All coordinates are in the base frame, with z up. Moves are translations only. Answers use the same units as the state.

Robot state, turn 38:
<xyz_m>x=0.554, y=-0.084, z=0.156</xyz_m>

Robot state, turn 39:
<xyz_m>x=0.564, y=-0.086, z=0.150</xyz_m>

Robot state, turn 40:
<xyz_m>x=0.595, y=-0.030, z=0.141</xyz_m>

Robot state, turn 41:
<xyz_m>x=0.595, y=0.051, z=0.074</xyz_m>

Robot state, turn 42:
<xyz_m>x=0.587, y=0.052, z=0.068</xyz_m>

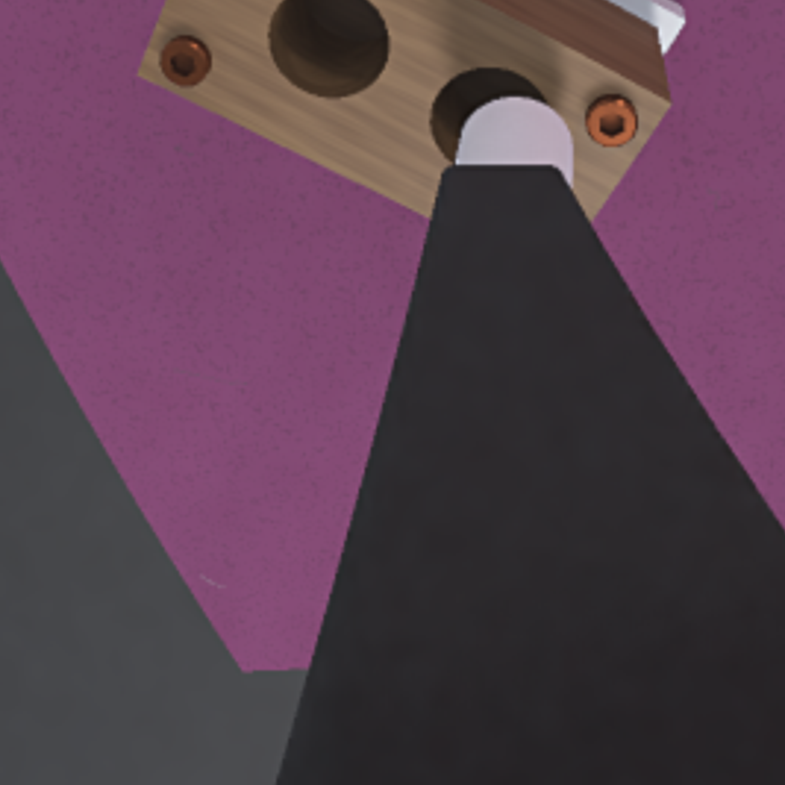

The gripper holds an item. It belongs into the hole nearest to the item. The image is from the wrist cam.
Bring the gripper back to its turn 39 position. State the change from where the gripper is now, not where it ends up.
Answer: x=-0.023, y=-0.138, z=0.082
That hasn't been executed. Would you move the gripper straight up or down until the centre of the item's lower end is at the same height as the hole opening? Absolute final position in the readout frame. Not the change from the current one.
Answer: x=0.587, y=0.052, z=0.062
